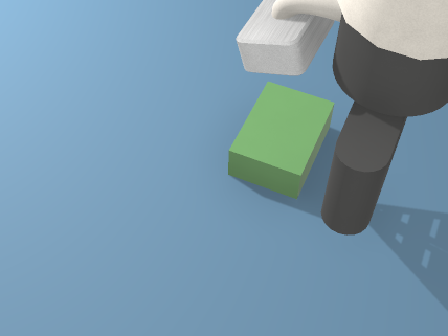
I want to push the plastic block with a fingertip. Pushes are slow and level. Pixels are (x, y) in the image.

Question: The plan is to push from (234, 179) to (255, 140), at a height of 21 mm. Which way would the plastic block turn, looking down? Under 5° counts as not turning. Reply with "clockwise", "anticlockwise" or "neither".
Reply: clockwise
